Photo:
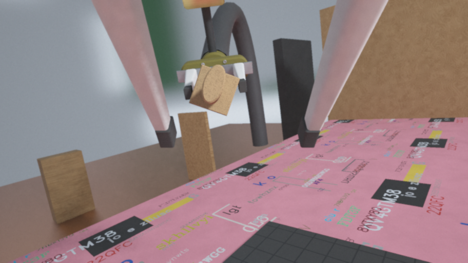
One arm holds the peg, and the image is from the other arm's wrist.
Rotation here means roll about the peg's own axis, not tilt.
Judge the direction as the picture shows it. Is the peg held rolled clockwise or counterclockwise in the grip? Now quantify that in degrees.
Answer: Clockwise, 27 degrees
